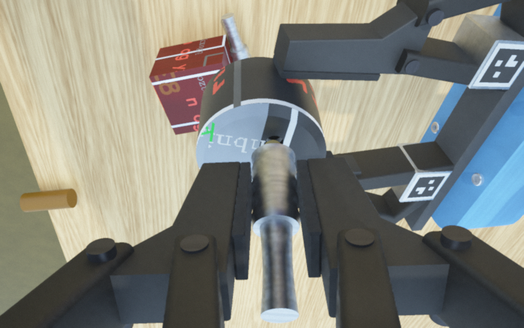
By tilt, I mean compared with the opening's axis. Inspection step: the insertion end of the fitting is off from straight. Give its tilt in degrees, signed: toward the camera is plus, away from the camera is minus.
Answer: 6°

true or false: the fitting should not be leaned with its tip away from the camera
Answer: false

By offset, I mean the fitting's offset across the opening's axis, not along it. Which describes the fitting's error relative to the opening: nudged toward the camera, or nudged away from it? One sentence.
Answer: It's nudged toward the camera.

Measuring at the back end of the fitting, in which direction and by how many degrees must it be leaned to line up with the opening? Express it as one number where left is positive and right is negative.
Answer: -2°
